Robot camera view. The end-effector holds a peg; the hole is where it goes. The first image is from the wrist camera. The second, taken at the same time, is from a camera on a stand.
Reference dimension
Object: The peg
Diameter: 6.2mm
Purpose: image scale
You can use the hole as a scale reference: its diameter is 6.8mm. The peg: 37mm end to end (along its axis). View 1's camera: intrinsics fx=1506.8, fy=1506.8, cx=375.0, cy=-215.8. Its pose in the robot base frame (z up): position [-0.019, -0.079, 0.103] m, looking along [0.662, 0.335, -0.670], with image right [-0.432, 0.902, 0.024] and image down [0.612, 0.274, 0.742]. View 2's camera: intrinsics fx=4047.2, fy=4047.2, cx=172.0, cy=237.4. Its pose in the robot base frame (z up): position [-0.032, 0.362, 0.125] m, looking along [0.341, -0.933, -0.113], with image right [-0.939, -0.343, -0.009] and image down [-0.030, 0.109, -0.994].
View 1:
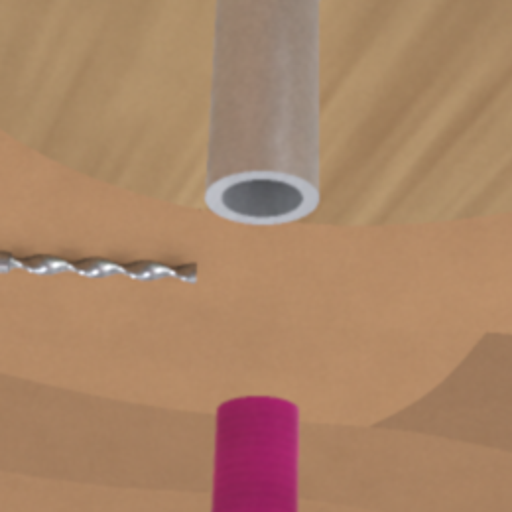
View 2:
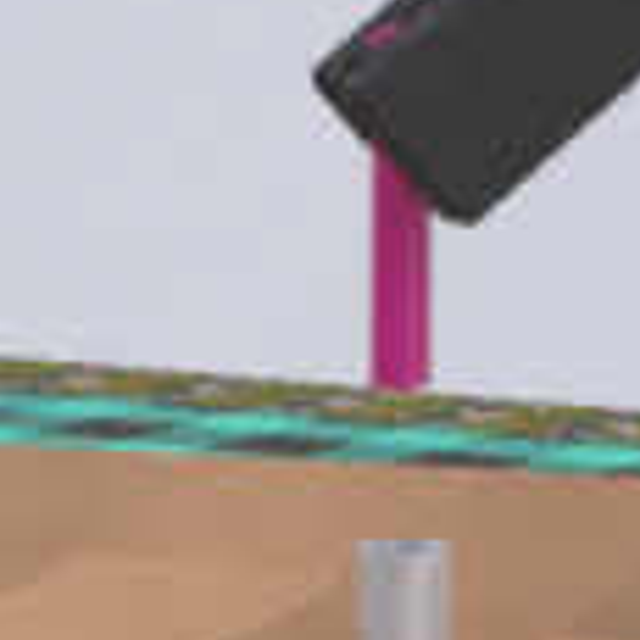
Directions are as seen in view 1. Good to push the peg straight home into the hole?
Yes. It's lined up and straight, so push it straight in.
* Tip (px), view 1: [257, 411]
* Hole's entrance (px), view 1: [262, 198]
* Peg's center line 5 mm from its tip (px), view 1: [255, 481]
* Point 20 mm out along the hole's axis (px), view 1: [255, 450]
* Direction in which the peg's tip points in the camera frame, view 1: [-0.02, -0.74, 0.68]
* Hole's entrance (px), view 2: [402, 547]
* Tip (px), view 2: [400, 384]
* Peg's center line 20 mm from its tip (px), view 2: [401, 192]
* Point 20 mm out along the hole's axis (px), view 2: [401, 357]
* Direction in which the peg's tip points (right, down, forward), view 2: [0.00, 0.99, 0.11]
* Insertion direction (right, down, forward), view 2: [0.01, 0.99, 0.11]
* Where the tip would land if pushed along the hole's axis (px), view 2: [400, 547]
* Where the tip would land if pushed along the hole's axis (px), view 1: [263, 199]

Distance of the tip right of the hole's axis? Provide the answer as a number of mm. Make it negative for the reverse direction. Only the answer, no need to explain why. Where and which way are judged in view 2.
-0.2
